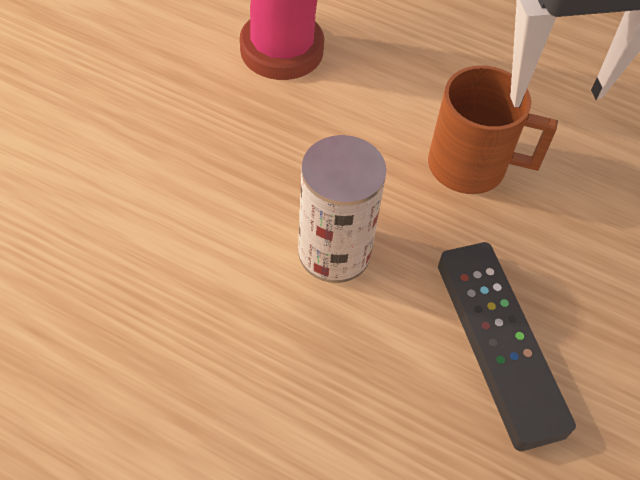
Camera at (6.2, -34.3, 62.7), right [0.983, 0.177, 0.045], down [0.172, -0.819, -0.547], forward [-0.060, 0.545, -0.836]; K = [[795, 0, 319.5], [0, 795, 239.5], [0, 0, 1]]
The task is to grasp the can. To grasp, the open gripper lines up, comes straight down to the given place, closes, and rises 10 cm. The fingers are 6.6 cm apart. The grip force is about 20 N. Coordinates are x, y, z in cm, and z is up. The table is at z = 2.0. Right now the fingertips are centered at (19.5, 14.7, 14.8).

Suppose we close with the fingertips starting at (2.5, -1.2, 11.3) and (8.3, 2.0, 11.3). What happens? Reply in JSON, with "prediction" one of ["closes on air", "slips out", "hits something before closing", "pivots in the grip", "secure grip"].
{"prediction": "closes on air"}
